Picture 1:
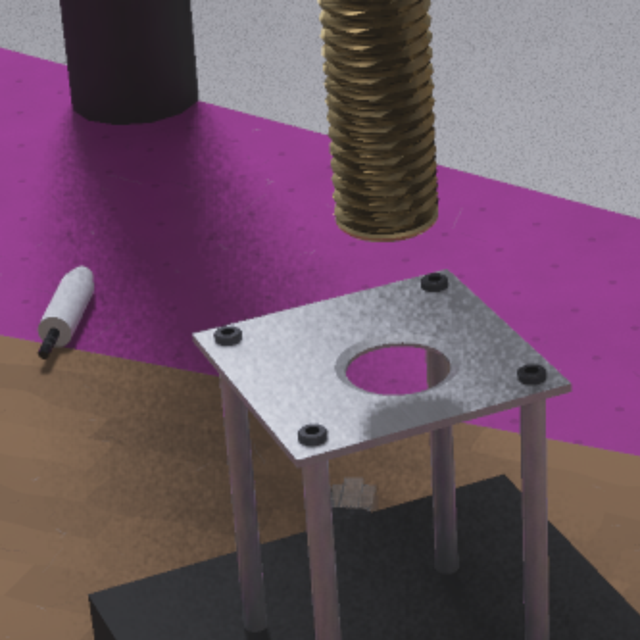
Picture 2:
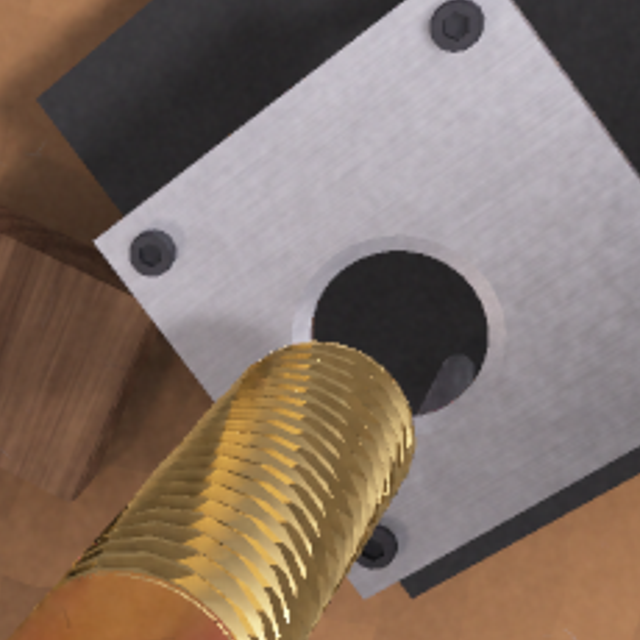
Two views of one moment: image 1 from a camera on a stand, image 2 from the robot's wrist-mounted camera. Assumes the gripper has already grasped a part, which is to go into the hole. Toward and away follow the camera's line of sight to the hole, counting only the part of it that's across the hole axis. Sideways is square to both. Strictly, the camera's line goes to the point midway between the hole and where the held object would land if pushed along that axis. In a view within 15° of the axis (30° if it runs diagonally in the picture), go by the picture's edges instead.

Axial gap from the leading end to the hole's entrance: 32.2 mm
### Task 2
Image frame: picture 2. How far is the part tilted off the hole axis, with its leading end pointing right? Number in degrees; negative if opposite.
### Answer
2
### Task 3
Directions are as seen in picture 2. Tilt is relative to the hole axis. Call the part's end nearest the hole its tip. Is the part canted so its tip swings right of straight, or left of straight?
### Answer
Right
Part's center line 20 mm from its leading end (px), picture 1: (381,120)
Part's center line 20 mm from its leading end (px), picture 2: (268,500)
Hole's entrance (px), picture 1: (397,364)
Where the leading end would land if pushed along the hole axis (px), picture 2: (378,337)
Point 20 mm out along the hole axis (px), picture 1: (392,272)
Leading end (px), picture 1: (387,218)
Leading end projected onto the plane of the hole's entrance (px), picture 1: (395,369)
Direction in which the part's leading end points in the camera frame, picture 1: [0.05, 0.83, 0.56]
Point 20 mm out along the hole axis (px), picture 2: (364,392)
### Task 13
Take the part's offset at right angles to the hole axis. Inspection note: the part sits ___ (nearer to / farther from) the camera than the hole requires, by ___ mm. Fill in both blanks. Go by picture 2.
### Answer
Farther from, 1.0 mm
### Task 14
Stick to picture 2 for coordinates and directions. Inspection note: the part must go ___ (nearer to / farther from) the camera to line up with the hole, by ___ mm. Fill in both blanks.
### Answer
Nearer to, 1.0 mm
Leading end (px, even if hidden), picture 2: (320,428)
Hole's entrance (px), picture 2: (396,338)
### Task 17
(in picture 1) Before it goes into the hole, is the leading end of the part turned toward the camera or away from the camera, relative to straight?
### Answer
away
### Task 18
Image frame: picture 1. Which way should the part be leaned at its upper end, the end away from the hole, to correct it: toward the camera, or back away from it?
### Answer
Back away from it
